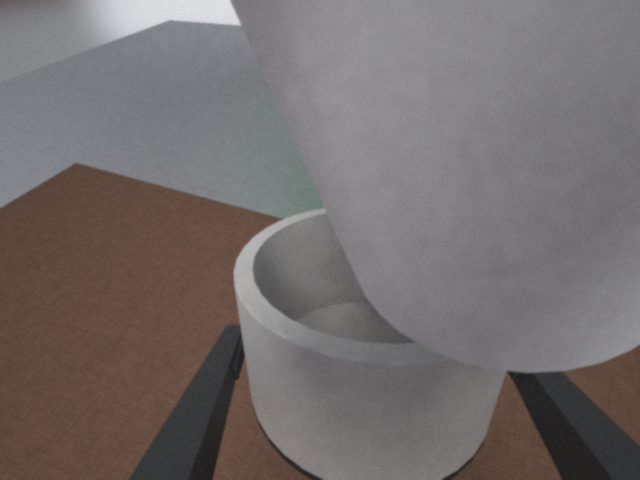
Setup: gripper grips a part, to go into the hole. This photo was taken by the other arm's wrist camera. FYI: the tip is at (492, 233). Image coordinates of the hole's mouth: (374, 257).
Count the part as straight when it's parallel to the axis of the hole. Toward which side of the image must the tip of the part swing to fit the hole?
Left
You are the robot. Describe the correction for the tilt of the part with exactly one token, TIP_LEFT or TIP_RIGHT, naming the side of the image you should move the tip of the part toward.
TIP_LEFT
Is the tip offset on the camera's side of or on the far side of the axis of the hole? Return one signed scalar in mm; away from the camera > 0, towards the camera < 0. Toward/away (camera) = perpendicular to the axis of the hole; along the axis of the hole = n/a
-12.5
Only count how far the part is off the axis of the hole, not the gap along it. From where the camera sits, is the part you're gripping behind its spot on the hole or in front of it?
In front
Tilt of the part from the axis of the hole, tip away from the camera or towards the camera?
Away
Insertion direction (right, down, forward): [0.01, 0.88, 0.47]
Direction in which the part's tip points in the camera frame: [0.25, 0.68, 0.69]
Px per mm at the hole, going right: 3.9
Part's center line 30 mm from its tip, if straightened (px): (534, 54)
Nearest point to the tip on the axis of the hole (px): (377, 197)
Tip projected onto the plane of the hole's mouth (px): (475, 302)
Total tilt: 22 deg
